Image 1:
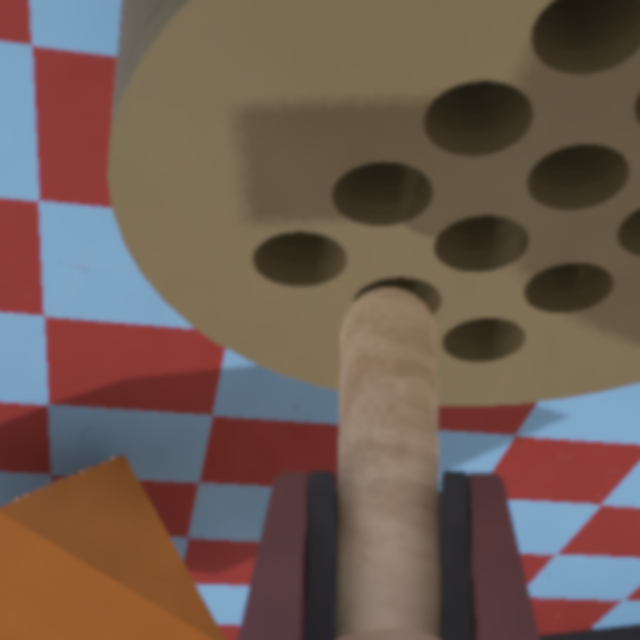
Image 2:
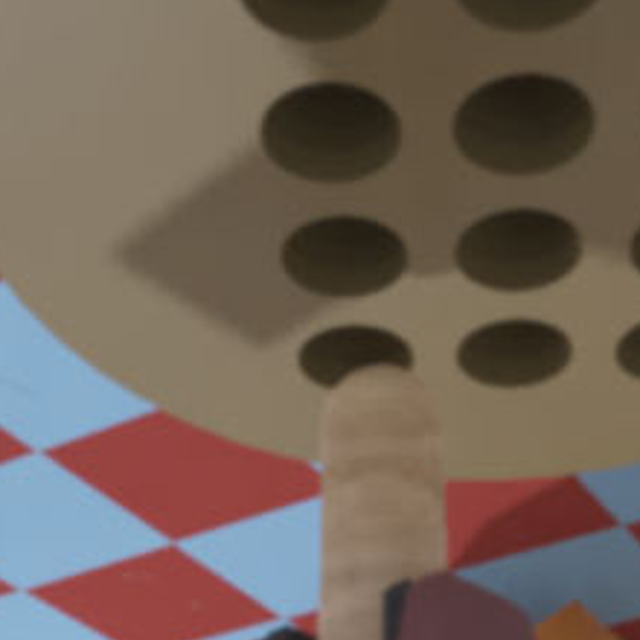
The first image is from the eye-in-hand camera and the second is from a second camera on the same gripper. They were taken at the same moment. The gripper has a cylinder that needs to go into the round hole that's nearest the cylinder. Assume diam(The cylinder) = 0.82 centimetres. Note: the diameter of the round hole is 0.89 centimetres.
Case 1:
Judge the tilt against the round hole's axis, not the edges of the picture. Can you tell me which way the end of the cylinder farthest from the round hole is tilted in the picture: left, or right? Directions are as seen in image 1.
Left

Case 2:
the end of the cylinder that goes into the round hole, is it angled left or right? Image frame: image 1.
right

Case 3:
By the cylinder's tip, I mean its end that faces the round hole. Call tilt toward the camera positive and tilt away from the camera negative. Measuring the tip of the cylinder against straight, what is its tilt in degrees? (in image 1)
+2.1°

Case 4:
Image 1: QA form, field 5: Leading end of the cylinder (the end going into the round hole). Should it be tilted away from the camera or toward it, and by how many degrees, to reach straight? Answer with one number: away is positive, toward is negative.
2.1°

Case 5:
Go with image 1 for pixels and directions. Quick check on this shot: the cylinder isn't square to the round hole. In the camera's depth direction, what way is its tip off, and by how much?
Toward the camera, 2.1°

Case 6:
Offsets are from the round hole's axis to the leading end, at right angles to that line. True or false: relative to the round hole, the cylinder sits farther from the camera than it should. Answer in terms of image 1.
True

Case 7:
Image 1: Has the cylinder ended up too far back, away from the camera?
Yes
